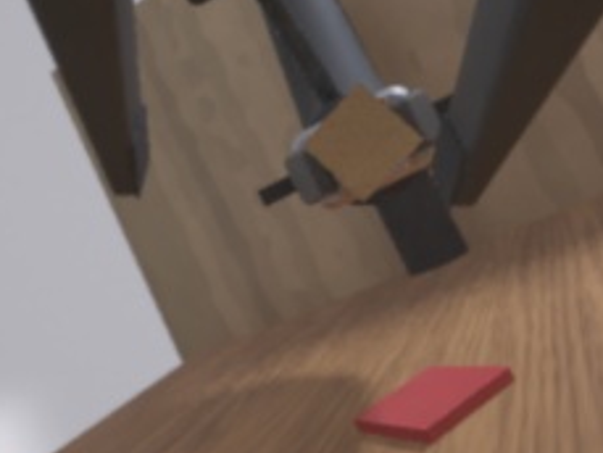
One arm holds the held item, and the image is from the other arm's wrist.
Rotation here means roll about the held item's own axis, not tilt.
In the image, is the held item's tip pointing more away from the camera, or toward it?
Toward

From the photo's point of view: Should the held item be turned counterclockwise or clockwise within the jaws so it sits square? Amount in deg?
20° clockwise

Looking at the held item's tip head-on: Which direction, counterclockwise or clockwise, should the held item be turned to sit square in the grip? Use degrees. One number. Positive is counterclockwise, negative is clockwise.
-20

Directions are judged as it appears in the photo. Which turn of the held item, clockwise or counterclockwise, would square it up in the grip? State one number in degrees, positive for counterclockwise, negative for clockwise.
-20

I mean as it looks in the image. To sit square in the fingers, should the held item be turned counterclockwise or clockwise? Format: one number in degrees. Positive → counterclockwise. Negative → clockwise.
-20
